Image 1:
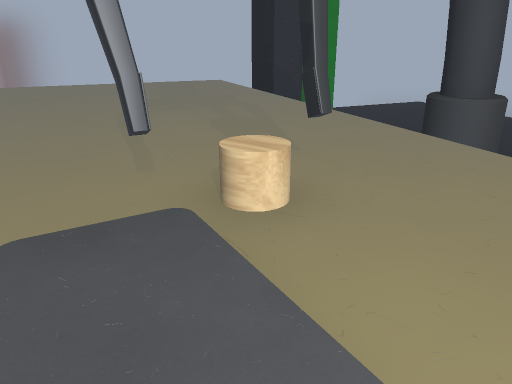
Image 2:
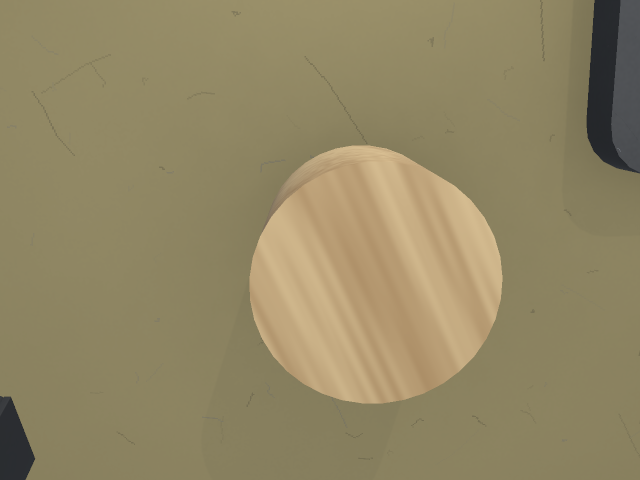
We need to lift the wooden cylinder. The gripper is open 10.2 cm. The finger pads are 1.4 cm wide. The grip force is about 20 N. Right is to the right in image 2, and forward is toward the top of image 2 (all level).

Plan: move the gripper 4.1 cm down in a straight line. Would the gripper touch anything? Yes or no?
Yes
